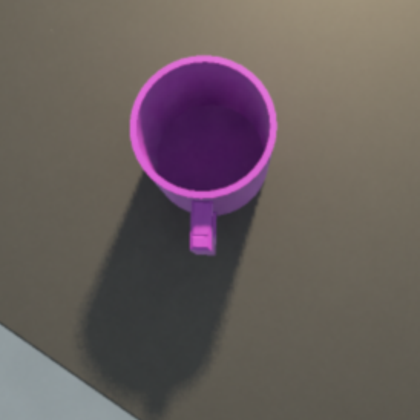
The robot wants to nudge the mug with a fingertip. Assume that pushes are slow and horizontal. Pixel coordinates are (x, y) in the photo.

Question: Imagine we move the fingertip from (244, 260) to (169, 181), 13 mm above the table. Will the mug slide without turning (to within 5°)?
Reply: No
